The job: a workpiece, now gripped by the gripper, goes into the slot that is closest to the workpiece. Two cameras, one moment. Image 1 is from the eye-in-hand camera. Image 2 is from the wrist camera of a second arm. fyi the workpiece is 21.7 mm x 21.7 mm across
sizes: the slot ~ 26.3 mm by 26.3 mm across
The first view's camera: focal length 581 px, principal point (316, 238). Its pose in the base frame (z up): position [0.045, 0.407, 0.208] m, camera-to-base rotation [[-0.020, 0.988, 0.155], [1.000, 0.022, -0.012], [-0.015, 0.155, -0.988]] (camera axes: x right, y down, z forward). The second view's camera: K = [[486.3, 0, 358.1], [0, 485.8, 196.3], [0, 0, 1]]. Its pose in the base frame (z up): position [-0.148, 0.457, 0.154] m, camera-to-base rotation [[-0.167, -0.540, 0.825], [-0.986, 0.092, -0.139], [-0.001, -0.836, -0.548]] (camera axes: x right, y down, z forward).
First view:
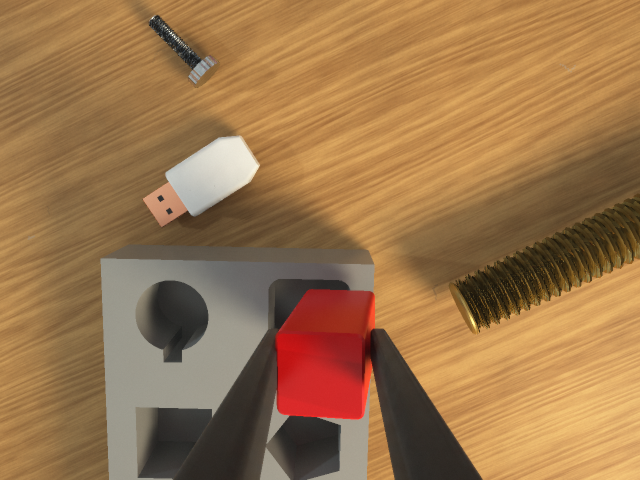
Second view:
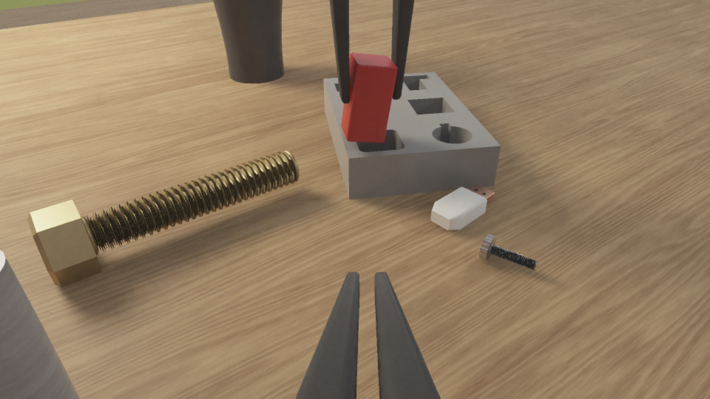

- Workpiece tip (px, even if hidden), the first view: (340, 323)
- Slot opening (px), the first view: (309, 319)
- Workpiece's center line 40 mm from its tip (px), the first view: (321, 371)
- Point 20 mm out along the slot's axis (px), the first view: (307, 339)
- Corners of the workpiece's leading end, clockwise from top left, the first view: (307, 290), (373, 292), (372, 356), (308, 353)
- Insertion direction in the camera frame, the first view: [0.01, -0.16, 0.99]
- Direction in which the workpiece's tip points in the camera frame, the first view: [0.16, -0.15, 0.98]
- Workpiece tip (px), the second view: (362, 134)
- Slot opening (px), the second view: (378, 140)
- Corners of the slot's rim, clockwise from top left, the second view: (352, 132), (395, 129), (406, 149), (360, 152)
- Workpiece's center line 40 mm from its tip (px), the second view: (372, 65)
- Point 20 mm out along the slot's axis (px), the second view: (379, 107)
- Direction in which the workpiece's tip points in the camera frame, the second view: [-0.14, 0.84, 0.52]
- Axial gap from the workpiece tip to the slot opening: 5 mm
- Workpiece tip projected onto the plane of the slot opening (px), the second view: (361, 141)
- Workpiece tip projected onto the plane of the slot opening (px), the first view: (339, 318)
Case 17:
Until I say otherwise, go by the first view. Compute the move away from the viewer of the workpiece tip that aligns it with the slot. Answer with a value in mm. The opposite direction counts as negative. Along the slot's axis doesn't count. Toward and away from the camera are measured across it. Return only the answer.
0
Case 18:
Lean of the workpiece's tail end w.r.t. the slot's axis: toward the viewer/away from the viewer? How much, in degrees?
0°
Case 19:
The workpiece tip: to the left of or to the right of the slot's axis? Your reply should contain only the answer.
Right
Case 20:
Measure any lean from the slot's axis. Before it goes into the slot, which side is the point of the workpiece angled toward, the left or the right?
It's angled toward the right.
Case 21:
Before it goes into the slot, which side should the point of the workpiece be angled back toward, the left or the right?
It should be angled back toward the left.
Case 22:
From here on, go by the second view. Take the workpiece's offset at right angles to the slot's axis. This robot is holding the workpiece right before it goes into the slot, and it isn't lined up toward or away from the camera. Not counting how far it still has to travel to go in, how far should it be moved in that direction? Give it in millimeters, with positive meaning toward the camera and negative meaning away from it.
-2 mm
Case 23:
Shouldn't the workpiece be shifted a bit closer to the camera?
No
